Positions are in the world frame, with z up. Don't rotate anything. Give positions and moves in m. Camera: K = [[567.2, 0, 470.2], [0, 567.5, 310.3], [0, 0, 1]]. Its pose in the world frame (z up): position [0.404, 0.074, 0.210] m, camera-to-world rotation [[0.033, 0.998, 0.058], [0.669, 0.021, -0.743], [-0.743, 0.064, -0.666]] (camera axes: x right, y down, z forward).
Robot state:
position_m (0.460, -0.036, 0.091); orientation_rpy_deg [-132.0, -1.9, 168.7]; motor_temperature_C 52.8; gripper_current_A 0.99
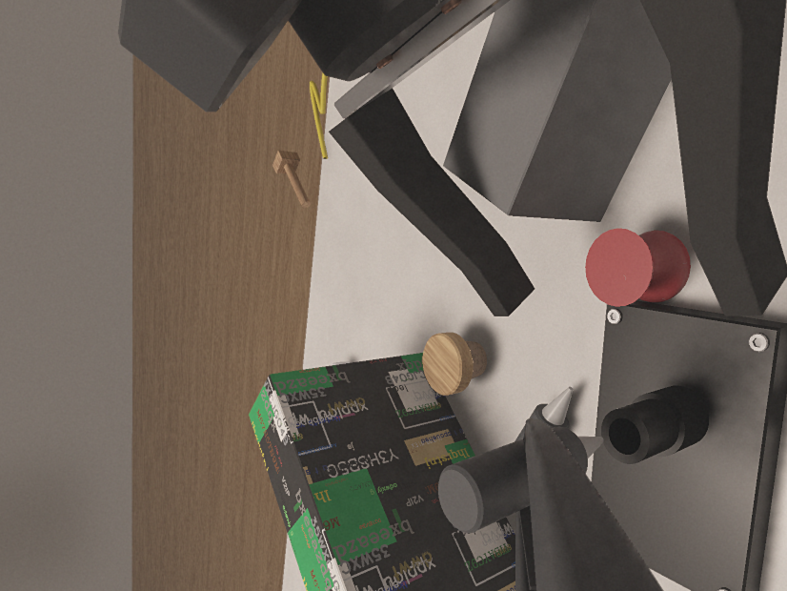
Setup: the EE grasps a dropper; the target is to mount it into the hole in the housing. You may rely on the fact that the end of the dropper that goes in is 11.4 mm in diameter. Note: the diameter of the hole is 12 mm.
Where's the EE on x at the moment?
0.460

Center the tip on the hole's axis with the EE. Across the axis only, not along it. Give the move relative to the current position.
(-0.001, 0.006, 0.000)
